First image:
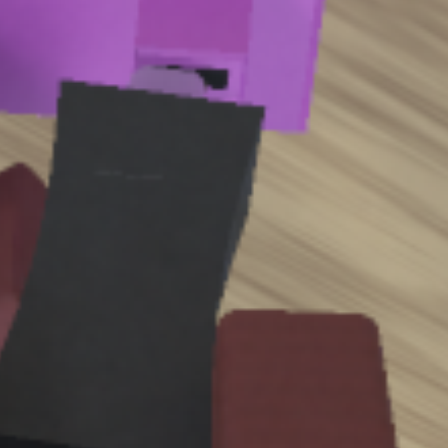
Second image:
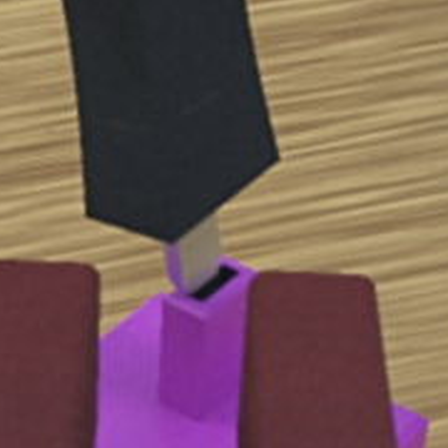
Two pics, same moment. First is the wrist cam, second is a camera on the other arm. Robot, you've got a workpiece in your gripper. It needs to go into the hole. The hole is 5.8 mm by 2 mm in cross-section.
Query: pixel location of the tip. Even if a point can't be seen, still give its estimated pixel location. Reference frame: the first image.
(169, 76)

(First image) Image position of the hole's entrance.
(189, 76)

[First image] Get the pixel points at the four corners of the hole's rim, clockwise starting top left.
(150, 64), (229, 69), (227, 89), (149, 84)

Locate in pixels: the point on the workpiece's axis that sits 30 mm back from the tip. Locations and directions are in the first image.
(117, 334)

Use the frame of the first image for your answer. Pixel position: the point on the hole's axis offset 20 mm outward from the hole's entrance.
(171, 280)

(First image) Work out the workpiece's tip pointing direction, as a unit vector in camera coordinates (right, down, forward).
[0.18, -0.68, 0.71]

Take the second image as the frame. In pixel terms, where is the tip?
(197, 281)

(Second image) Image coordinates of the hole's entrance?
(212, 283)

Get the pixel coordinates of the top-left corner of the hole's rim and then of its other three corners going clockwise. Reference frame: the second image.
(183, 294), (222, 262), (241, 271), (202, 303)

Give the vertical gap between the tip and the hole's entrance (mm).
1 mm

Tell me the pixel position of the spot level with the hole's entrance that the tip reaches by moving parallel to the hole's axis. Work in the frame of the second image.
(197, 288)

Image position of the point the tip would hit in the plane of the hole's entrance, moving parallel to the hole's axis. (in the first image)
(170, 69)

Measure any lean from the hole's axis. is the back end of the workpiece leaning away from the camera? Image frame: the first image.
no

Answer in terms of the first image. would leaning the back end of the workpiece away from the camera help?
yes

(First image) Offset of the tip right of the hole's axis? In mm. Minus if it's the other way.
-1

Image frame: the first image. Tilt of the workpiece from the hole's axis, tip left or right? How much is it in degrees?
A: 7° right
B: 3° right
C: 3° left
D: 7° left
B

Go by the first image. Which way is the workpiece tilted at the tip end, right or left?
Right
